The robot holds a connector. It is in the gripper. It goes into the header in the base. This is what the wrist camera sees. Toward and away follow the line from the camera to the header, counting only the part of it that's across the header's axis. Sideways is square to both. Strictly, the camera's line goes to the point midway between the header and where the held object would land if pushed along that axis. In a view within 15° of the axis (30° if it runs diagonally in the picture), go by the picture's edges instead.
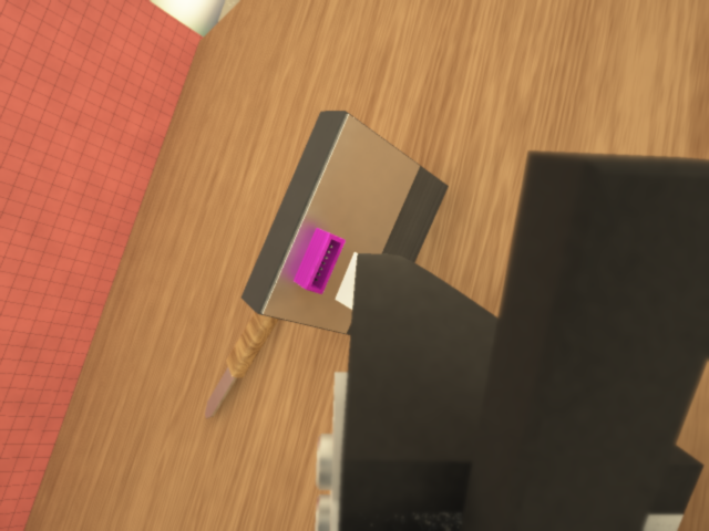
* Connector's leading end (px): (348, 276)
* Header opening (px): (326, 264)
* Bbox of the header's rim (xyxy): [310, 239, 341, 289]
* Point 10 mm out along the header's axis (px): (339, 272)
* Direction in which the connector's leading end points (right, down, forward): [-0.59, -0.27, 0.76]
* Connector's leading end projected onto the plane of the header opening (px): (339, 271)
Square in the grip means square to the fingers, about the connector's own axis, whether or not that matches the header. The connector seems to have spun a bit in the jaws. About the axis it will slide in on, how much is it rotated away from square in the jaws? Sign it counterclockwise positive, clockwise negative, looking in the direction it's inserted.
-26°
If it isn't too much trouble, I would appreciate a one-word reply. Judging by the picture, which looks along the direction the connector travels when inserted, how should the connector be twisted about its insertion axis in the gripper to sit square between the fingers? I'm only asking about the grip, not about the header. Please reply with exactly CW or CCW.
CCW
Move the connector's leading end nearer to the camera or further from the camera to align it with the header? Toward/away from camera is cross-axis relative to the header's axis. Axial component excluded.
Nearer
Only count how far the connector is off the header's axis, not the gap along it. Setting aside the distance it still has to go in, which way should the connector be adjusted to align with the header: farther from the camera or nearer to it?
Nearer
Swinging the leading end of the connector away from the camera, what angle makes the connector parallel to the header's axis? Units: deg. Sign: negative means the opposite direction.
+1
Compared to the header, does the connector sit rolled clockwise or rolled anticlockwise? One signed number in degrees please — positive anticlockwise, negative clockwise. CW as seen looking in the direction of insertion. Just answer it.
+1
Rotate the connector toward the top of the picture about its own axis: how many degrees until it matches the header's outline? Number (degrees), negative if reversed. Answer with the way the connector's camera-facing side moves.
+1
